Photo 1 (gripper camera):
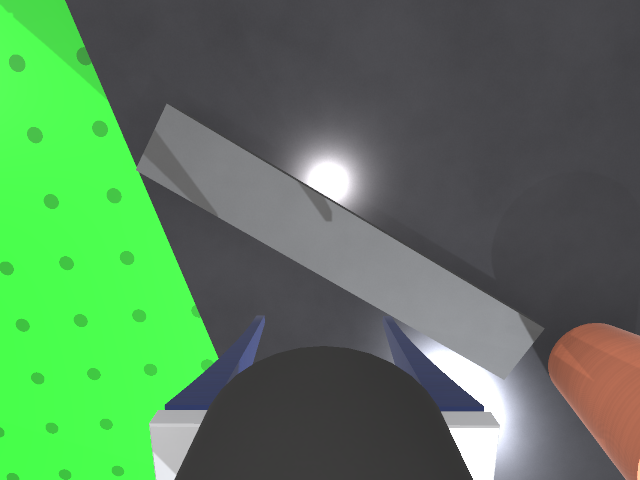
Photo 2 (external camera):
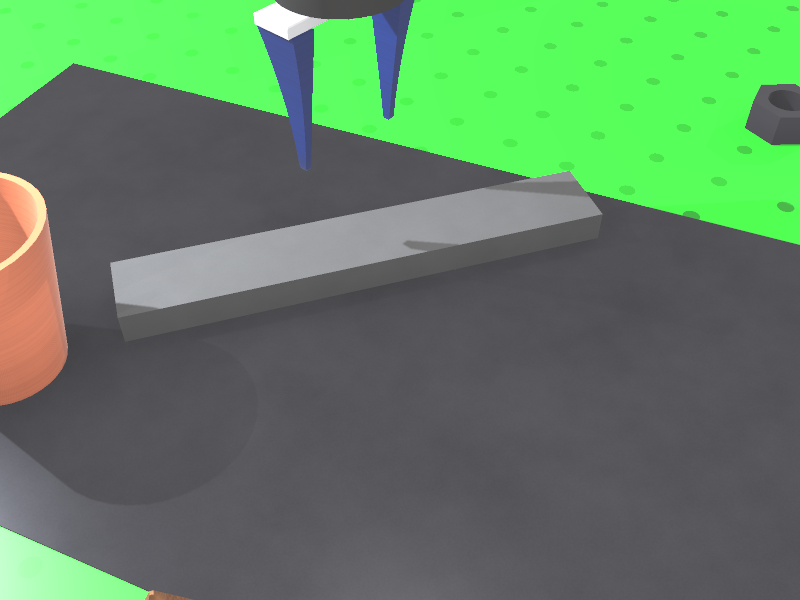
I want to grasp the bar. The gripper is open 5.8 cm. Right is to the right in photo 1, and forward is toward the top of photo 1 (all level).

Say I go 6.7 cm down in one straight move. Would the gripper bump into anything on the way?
Yes.
